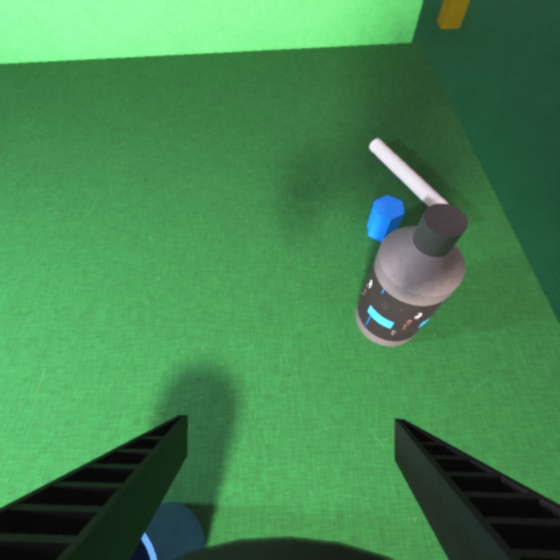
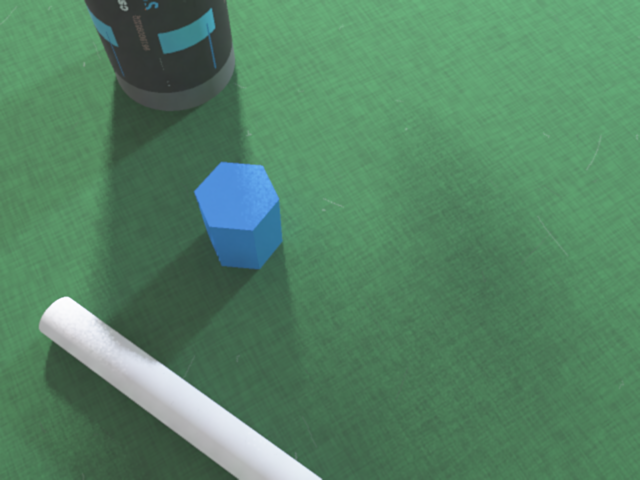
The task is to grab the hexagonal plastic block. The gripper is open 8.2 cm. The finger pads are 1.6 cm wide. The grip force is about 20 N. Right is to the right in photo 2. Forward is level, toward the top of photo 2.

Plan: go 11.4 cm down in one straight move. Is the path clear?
Yes.
